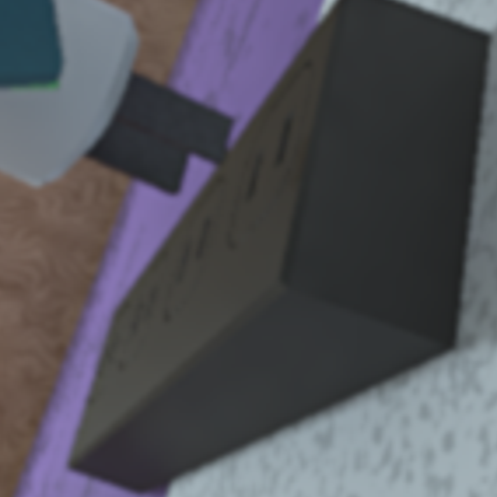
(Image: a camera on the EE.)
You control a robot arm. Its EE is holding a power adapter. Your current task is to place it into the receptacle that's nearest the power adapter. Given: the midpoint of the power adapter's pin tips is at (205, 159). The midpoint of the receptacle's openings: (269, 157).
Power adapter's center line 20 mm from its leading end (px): (62, 95)
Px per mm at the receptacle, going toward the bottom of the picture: 7.2
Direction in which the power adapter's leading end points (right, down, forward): [0.89, 0.41, 0.19]
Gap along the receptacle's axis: 10 mm
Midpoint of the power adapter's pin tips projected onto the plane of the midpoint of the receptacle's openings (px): (276, 185)
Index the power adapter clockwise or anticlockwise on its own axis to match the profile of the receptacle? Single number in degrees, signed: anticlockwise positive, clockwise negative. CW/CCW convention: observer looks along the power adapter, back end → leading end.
0
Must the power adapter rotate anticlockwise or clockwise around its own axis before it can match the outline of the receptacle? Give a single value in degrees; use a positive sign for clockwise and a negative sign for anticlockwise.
0
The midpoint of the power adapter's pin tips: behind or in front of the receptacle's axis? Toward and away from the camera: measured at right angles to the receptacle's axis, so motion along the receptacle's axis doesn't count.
In front
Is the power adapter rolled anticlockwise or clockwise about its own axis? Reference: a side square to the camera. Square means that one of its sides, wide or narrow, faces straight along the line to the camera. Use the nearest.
Anticlockwise
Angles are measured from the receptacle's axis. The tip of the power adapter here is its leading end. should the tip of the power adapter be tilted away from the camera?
no
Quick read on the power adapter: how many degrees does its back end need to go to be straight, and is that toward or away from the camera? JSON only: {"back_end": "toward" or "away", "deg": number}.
{"back_end": "away", "deg": 10}
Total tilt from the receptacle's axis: 11°
